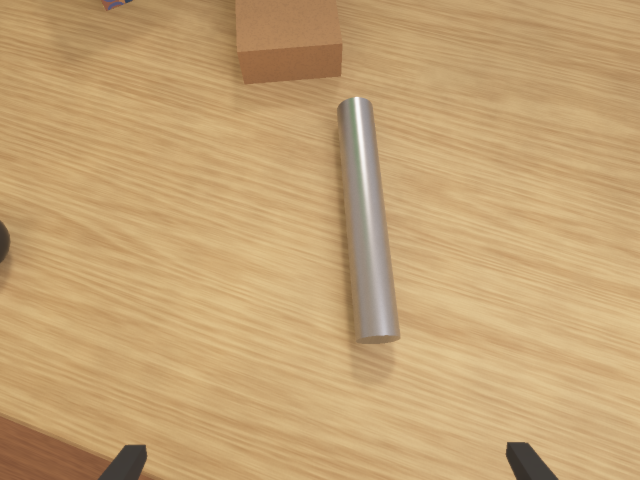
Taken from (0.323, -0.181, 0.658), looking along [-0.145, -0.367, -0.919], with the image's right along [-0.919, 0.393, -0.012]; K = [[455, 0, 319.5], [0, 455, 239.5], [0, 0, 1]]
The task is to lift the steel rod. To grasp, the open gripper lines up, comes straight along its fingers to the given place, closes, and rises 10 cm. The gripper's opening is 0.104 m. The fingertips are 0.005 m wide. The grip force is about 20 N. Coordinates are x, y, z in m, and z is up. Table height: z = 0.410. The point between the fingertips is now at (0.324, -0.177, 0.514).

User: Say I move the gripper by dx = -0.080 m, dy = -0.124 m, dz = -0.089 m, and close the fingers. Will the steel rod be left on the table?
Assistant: No

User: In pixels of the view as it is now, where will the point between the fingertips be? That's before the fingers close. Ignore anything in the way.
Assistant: (366, 175)

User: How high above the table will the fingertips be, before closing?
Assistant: 0.014 m

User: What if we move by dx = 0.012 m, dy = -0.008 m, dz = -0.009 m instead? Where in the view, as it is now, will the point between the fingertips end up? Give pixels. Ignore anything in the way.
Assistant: (279, 437)

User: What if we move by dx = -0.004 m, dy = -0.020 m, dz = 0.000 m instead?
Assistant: (312, 377)

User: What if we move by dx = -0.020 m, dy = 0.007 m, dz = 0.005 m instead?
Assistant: (400, 442)

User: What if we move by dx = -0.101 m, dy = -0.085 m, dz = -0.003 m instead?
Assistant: (473, 121)

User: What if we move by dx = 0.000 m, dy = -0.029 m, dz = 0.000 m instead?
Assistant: (288, 353)

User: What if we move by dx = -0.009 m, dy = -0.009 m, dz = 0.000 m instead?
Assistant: (342, 404)
